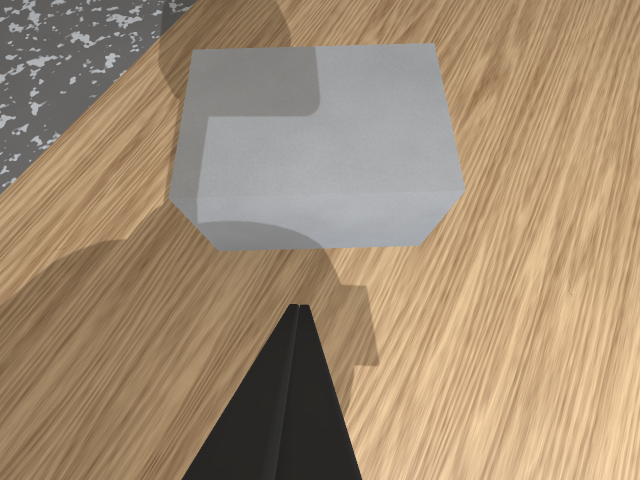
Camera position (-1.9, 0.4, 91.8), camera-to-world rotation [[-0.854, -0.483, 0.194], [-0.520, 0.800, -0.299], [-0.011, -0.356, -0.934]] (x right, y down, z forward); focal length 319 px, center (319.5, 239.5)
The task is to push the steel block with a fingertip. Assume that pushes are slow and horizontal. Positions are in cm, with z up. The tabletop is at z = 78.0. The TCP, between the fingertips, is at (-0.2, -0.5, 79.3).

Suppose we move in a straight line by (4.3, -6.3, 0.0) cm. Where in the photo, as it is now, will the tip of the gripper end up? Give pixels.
(295, 150)

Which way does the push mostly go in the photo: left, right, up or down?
up

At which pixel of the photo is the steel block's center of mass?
(316, 156)

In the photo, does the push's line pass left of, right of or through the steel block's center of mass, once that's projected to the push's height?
Left of it

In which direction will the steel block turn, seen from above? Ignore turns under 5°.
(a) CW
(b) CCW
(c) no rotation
a
